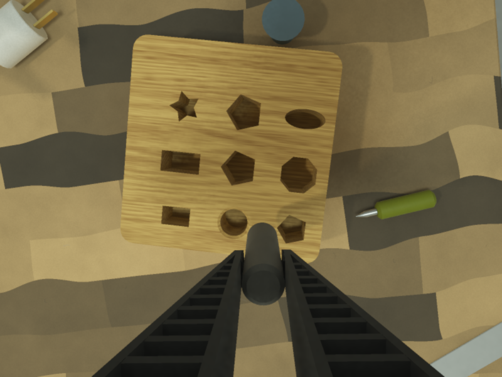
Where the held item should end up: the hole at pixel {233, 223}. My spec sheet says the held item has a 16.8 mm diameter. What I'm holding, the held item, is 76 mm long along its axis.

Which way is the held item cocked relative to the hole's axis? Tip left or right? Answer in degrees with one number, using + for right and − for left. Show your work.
Tip at (262, 236)
50 mm back along its center line: (262, 264)
If it were straight, that would be at (258, 261)
The difference has a component of 4.7 px right
At about 2.27 px/mm, that's 4.7 / 2.27 = 2.1 mm
Its back end leans asin(2.1 / 50) = 2° that way, so its tip points left
Final answer: -2
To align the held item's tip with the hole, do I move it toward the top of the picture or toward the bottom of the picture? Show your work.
Tip at (262, 236), hole at (233, 223)
Gap along the axis ≈ 23.6 mm
Pushed straight in, it lands at (263, 227)
Its miss has a component of 4.5 px toward the bottom of the picture
Scale that way ≈ 1.6 px/mm
Offset = 4.5 / 1.6 = 2.8 mm
Final answer: Up
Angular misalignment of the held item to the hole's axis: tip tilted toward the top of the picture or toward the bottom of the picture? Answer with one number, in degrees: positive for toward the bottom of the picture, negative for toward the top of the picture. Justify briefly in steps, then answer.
Tip at (262, 236)
50 mm back along its center line: (262, 264)
If it were straight, that would be at (258, 261)
The difference has a component of 3.5 px toward the bottom of the picture
At about 2.21 px/mm, that's 3.5 / 2.21 = 1.6 mm
Its back end leans asin(1.6 / 50) = 2° that way, so its tip points toward the top of the picture
Final answer: -2
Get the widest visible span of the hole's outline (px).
27
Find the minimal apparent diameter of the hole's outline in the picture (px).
27
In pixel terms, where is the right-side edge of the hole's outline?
(247, 223)
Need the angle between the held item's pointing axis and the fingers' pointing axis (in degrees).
0
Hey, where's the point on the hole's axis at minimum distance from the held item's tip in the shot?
(229, 230)
